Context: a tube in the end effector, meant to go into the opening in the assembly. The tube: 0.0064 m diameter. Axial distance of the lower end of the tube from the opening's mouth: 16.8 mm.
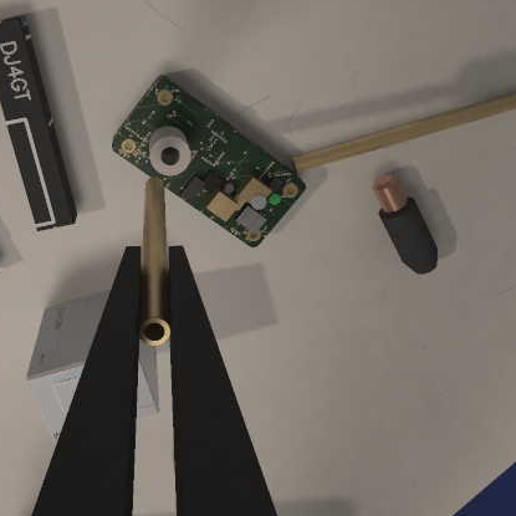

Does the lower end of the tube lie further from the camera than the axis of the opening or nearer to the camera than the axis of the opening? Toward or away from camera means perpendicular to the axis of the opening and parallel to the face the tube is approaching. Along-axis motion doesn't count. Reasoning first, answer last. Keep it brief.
Tip at (154, 186), opening at (170, 156)
Gap along the axis ≈ 16.8 mm
Pushed straight in, it lands at (153, 171)
Its miss has a component of 12.8 px further from the camera
Scale that way ≈ 2.68 px/mm
Offset = 12.8 / 2.68 = 4.8 mm
Answer: further
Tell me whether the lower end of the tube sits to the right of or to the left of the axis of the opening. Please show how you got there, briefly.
Tip at (154, 186), opening at (170, 156)
Gap along the axis ≈ 16.8 mm
Pushed straight in, it lands at (153, 171)
Its miss has a component of 19.0 px to the left
Scale that way ≈ 2.79 px/mm
Offset = 19.0 / 2.79 = 6.8 mm
Answer: left
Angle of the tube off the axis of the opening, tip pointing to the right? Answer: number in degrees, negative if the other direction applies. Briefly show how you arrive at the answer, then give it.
Tip at (154, 186)
50 mm back along its center line: (154, 241)
If it were straight, that would be at (160, 244)
The difference has a component of 5.0 px to the left
At about 3.81 px/mm, that's 5.0 / 3.81 = 1.3 mm
Its back end leans asin(1.3 / 50) = 1° that way, so its tip points to the right
Answer: 1
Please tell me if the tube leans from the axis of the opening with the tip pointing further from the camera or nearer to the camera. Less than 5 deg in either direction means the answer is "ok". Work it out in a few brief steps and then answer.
If it were straight, the tube would be seen about 18° from end-on
It's seen about 17° from end-on
Its back end leans 18 - 17 = 1° nearer to the camera, so its tip points further from the camera
Answer: ok
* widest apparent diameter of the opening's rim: 19 px
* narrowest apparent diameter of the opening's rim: 19 px
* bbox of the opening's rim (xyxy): [160, 146, 180, 165]
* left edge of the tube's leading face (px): (145, 187)
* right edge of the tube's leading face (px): (164, 184)
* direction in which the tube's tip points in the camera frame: [-0.02, -0.30, 0.95]
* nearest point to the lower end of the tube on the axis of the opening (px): (173, 169)
